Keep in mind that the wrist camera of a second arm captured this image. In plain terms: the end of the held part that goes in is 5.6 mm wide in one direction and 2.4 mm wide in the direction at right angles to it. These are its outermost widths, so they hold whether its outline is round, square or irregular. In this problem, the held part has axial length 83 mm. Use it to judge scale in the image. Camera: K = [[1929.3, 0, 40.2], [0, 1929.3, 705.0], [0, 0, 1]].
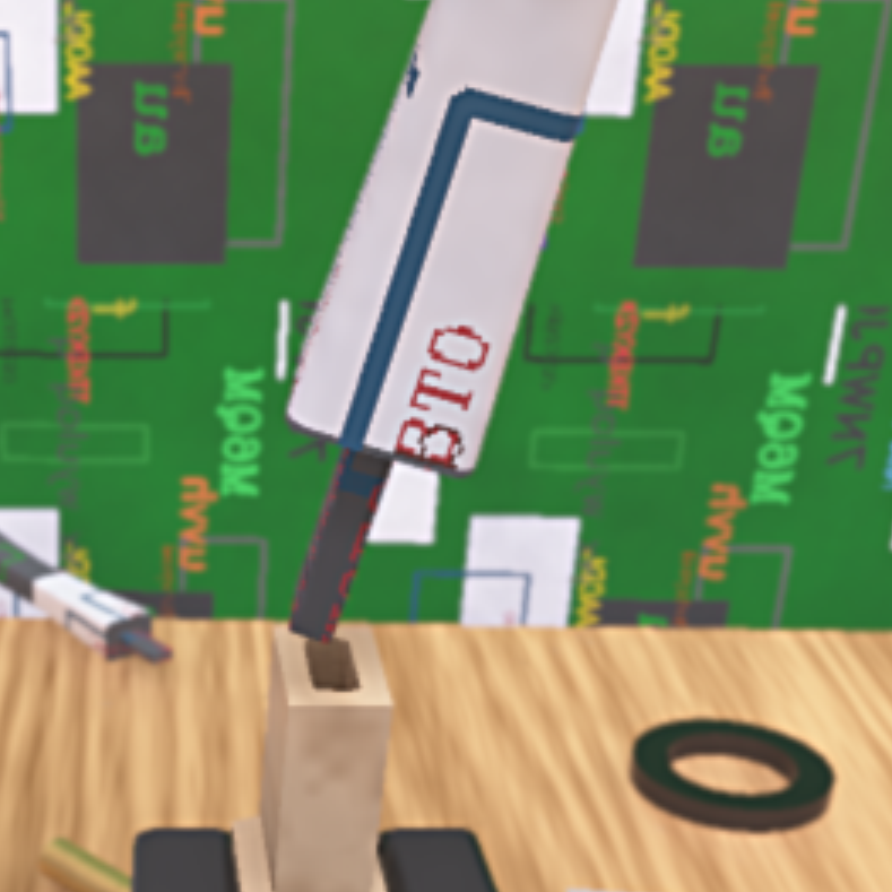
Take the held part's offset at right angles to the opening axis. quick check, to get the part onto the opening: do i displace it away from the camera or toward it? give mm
away from the camera, 3.8 mm
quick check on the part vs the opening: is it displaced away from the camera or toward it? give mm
toward the camera, 3.8 mm
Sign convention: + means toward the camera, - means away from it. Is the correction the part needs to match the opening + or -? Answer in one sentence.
The correction is -.
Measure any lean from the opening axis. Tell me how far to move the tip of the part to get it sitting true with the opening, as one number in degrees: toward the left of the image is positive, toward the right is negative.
-12°
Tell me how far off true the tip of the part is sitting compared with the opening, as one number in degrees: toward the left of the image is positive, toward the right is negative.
12°
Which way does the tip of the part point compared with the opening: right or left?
Left
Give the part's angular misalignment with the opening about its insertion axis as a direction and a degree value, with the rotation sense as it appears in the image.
clockwise 11 deg
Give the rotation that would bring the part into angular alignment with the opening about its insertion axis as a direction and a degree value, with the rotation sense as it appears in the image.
anticlockwise 11 deg
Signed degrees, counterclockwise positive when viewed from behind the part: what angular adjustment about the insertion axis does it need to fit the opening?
+11
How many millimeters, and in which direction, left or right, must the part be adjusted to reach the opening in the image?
1.2 mm, right
